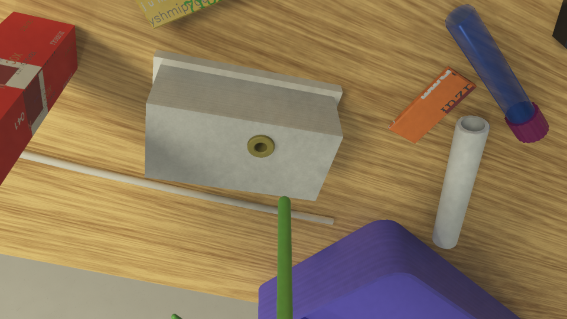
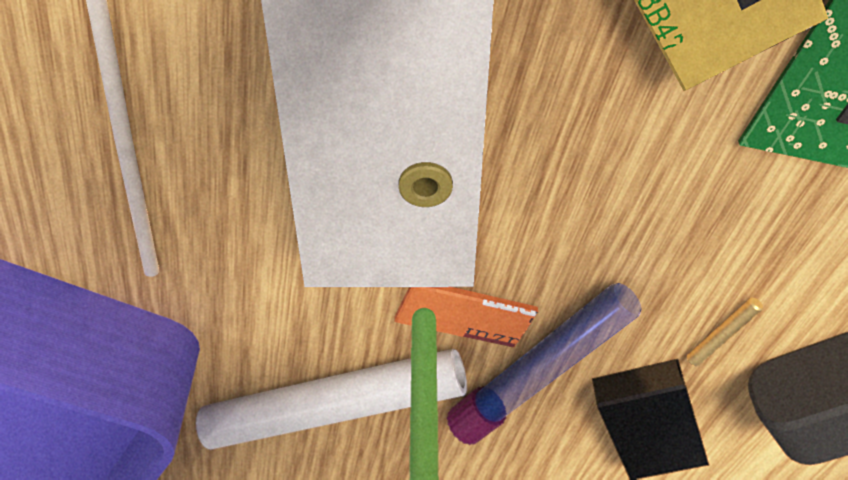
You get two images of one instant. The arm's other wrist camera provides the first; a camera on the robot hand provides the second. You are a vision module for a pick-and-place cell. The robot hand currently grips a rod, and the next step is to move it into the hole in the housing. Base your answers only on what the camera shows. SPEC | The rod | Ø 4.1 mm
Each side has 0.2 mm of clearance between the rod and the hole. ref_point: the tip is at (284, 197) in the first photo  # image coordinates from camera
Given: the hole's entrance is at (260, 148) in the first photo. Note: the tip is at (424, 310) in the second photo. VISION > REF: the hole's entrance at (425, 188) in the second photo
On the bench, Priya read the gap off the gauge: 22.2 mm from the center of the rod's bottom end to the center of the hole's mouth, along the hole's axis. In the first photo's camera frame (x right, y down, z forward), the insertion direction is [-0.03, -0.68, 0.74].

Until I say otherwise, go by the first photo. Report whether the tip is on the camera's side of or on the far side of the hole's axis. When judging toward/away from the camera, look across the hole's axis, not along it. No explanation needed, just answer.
Far side
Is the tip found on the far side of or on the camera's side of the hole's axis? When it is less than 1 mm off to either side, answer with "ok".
Far side
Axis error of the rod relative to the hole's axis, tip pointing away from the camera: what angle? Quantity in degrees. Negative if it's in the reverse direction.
0
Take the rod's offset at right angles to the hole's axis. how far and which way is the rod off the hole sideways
8 mm right
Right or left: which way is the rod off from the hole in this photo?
It's off to the right.
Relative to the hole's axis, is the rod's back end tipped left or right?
Left
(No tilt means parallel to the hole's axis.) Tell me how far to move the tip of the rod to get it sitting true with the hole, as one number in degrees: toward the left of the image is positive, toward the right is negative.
2°
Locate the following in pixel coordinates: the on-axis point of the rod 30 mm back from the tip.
(284, 280)
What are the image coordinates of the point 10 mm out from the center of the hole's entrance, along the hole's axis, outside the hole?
(260, 167)
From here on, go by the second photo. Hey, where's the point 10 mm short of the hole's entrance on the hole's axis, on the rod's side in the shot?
(426, 226)
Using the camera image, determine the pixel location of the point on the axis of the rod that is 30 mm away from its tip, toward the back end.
(424, 469)
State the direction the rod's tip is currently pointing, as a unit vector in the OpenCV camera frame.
[0.00, -0.68, 0.74]
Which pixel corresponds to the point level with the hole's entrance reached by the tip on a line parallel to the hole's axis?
(423, 220)
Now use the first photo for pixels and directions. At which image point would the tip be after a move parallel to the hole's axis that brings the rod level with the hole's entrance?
(282, 152)
